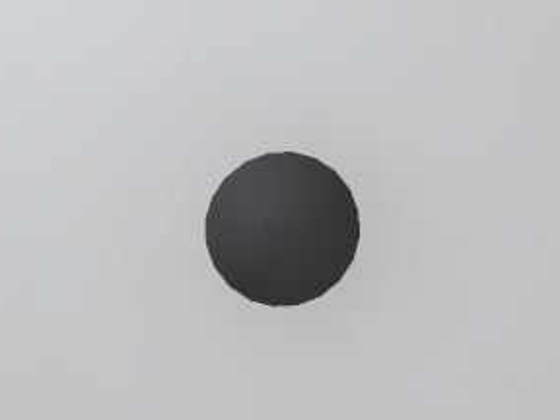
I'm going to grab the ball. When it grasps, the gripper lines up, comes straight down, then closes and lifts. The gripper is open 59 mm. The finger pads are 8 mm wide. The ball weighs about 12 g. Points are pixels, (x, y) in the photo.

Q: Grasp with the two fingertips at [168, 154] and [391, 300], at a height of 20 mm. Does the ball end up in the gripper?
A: Yes
